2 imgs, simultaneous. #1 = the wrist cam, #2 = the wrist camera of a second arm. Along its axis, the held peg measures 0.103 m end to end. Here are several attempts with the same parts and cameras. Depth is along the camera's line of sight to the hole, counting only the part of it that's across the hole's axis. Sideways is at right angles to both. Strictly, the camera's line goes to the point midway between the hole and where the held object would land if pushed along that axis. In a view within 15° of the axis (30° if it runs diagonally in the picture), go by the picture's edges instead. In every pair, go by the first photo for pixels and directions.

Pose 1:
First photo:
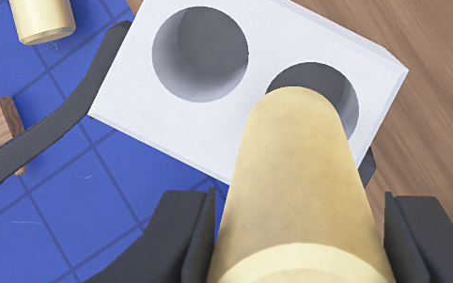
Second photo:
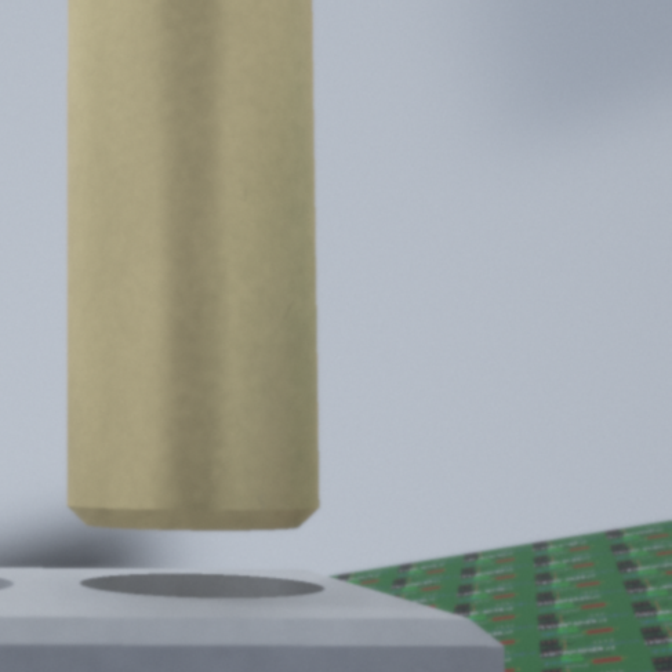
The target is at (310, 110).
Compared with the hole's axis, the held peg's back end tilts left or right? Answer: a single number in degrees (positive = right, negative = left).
0
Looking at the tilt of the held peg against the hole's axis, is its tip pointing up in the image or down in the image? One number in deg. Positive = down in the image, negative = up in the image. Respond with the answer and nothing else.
0
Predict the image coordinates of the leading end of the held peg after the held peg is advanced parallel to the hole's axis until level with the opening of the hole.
(292, 127)

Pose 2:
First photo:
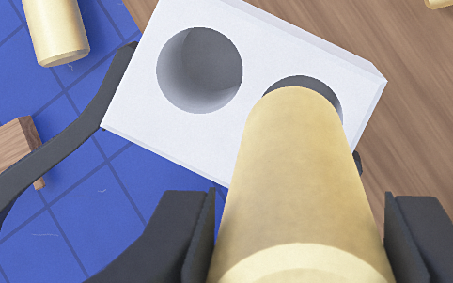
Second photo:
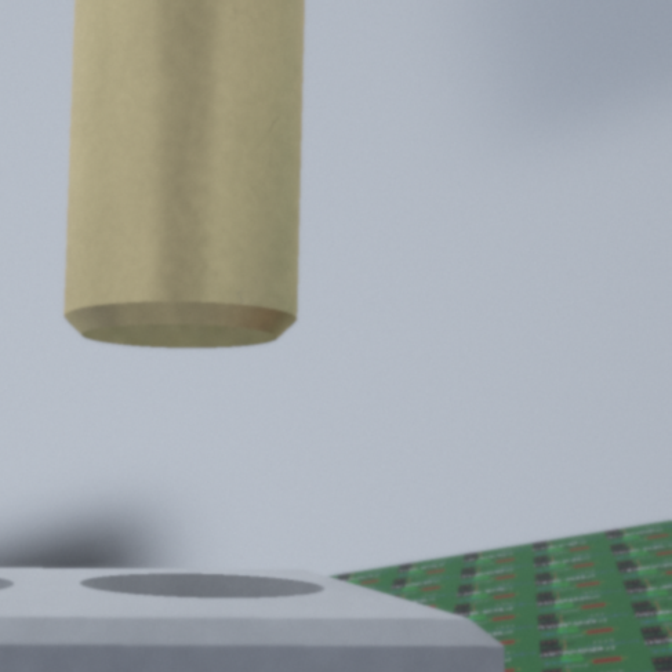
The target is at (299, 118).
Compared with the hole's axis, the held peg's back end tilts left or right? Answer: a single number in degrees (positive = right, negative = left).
1
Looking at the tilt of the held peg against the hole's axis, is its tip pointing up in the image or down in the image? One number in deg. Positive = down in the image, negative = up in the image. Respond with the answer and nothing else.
-2
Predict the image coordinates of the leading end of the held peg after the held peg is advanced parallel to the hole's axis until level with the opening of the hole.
(294, 113)

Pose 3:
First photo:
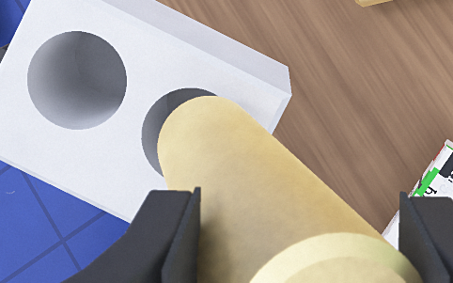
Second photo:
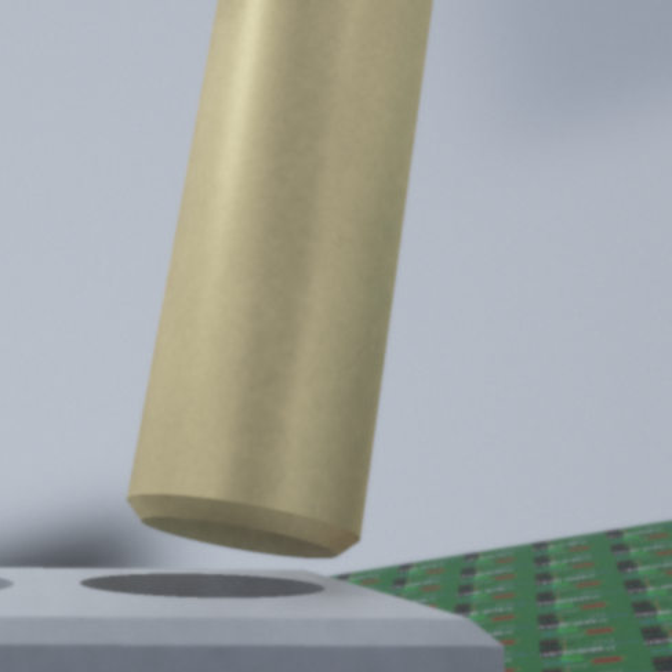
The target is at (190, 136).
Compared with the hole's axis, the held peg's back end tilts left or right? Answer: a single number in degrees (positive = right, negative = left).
12
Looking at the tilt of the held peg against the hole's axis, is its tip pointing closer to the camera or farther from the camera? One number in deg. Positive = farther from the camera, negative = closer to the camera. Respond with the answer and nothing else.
7
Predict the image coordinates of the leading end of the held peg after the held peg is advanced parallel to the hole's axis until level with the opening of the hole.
(208, 138)

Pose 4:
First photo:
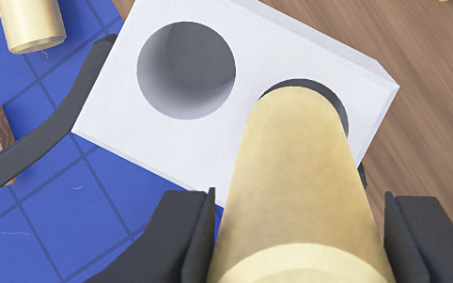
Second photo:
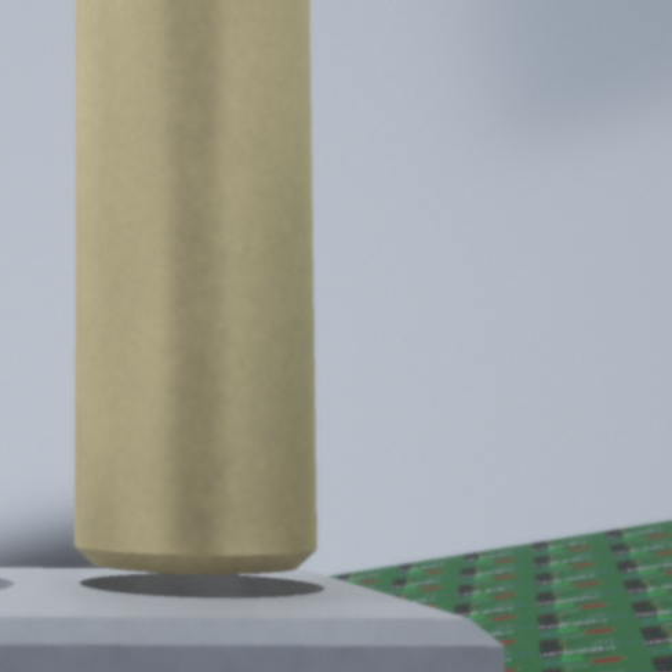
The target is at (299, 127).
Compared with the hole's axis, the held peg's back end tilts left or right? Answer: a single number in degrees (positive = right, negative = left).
0
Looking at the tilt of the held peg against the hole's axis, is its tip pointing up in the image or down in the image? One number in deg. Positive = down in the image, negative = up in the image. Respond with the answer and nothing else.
0
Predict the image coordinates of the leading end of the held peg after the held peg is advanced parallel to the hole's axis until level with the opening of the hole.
(293, 131)

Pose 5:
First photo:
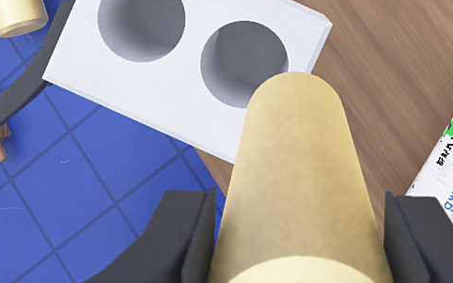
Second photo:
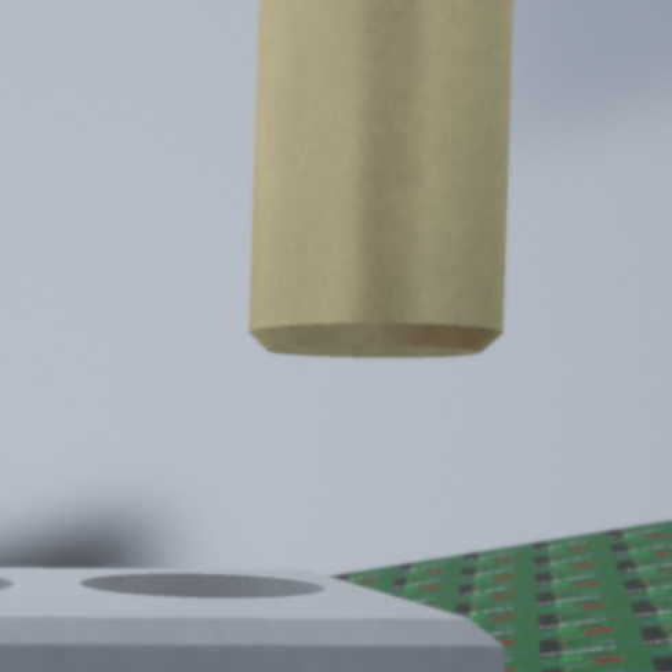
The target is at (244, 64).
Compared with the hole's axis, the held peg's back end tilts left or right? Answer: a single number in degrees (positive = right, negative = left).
0
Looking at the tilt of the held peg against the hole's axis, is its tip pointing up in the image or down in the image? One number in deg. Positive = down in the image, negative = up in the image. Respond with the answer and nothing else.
-4
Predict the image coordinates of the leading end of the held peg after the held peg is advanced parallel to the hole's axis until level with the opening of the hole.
(294, 100)

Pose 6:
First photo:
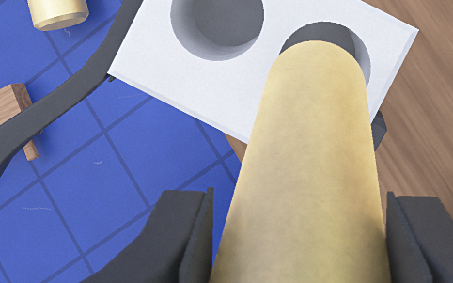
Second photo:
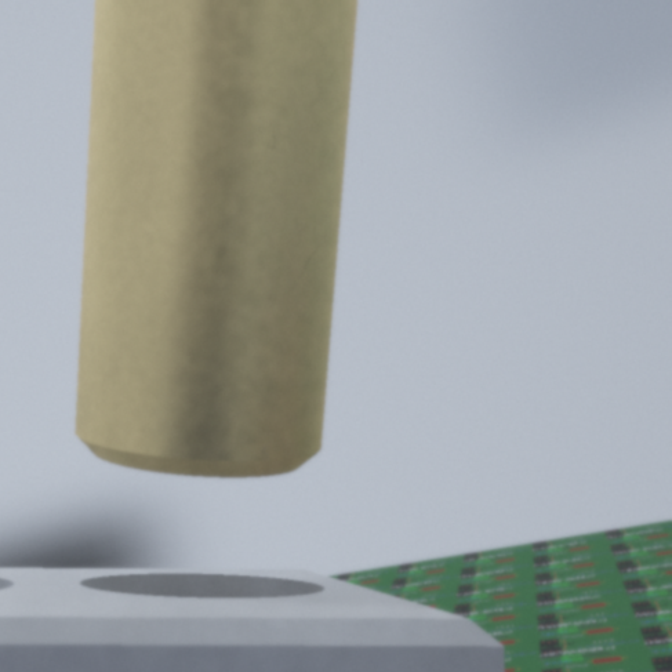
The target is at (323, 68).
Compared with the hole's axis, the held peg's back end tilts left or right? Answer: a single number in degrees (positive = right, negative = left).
-4
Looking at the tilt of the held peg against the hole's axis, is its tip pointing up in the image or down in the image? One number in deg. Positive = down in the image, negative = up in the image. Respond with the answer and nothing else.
-11
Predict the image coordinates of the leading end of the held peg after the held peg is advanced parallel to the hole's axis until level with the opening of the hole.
(313, 78)
